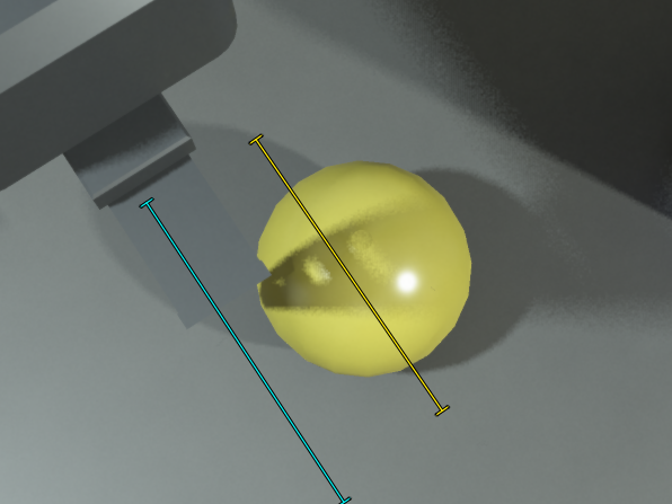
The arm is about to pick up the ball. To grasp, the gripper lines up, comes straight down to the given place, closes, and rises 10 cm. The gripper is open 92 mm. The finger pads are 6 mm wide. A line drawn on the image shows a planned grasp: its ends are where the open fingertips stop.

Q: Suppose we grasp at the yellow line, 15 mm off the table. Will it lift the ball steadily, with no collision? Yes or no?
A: Yes
